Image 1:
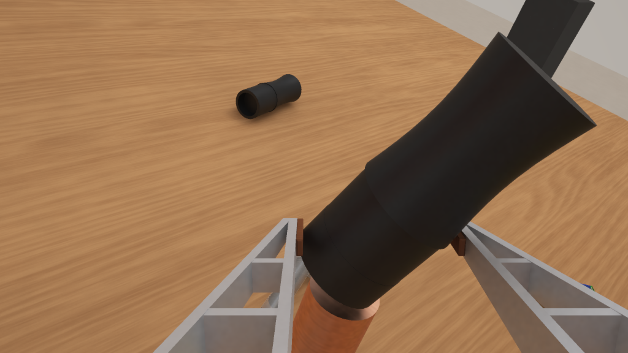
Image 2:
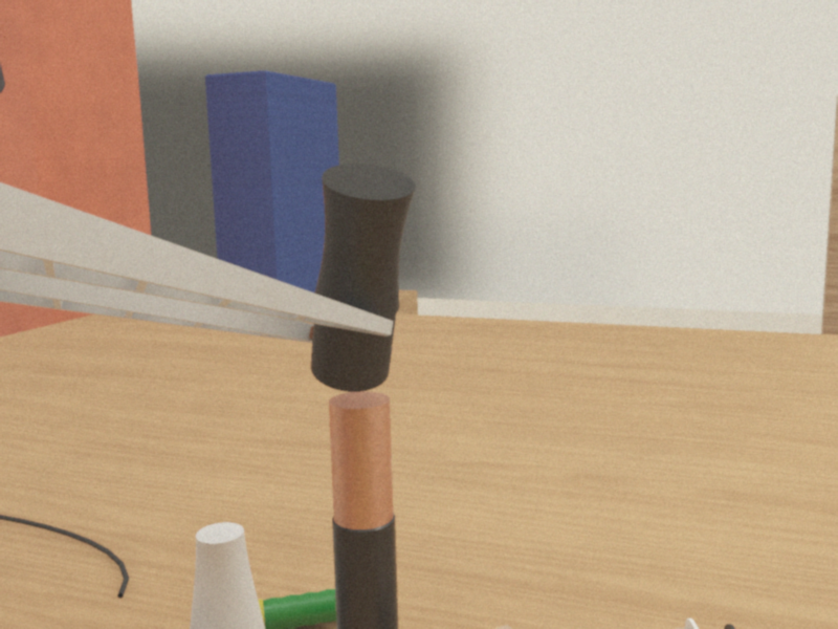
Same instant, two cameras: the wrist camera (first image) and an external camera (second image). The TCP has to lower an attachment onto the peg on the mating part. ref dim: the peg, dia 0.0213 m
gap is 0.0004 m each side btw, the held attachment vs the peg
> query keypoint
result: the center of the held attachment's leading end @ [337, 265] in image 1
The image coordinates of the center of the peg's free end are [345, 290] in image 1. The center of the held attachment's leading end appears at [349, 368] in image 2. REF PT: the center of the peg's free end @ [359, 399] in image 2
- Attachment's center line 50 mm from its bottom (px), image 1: [474, 142]
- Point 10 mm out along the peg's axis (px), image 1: [356, 266]
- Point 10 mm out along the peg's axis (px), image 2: [358, 371]
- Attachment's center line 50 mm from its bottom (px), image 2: [362, 241]
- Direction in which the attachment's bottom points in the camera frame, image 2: [-0.13, 0.85, 0.50]
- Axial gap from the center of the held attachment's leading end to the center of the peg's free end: 10.0 mm
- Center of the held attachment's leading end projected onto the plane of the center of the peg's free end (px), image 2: [351, 396]
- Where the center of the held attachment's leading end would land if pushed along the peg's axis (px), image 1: [327, 290]
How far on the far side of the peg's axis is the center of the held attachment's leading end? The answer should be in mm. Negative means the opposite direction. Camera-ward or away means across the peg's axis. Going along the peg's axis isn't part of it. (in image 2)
4.8
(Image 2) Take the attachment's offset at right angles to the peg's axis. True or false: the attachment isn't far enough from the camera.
False
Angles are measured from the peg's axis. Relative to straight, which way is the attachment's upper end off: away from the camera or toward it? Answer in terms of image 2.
Its upper end is off toward the camera.
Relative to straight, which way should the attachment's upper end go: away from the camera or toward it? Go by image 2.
Its upper end should go away from the camera.
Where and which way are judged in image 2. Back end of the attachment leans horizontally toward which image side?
Right
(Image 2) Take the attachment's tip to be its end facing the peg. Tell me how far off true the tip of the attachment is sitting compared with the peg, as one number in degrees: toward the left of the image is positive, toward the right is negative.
6.6°
